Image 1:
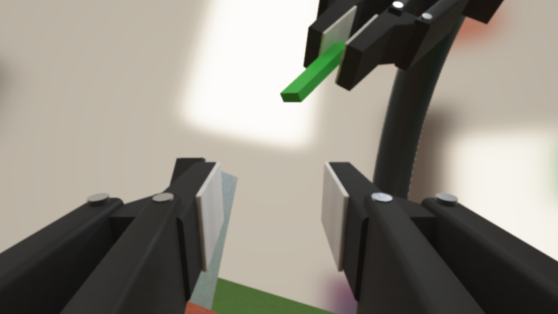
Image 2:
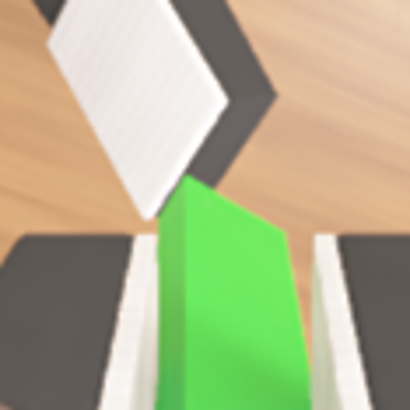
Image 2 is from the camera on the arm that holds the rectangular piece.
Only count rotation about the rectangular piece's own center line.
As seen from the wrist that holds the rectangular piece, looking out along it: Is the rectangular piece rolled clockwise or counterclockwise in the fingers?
Clockwise
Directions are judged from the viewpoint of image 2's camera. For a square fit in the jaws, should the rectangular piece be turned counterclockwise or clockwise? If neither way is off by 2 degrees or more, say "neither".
Counterclockwise
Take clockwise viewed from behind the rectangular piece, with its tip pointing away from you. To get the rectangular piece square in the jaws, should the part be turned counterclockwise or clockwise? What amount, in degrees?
Counterclockwise, 31.6 degrees
